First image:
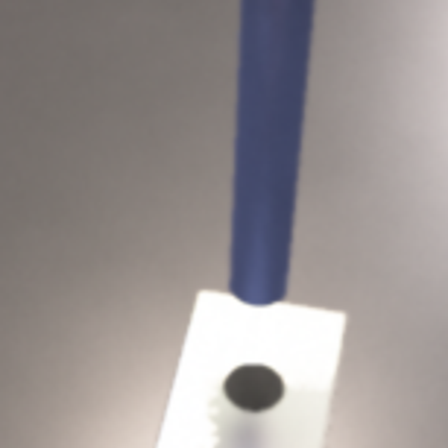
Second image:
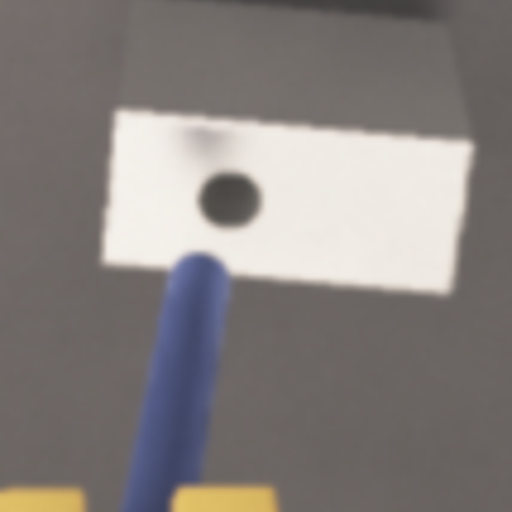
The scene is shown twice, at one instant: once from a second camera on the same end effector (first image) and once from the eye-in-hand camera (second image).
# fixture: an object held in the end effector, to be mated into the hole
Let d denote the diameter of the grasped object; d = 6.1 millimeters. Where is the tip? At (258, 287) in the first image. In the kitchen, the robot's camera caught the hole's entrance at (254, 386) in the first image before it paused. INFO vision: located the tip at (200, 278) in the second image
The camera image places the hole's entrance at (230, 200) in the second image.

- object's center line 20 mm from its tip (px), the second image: (177, 409)

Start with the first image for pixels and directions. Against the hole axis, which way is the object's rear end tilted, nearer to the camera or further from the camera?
further

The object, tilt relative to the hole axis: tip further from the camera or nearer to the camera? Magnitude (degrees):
nearer, 4.8°
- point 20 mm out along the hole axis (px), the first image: (262, 266)

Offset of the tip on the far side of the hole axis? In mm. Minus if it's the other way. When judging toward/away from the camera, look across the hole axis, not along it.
2.9

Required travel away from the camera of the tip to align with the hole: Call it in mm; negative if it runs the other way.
-2.9
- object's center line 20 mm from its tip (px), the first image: (269, 129)
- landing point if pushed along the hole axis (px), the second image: (202, 203)
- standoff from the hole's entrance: 13.5 mm

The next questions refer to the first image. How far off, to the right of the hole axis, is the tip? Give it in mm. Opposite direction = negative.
-0.3
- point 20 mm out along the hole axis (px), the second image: (229, 314)
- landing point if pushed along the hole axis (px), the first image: (253, 365)

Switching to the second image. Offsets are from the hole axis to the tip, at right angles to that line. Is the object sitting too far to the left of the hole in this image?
Yes

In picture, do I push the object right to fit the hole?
Yes
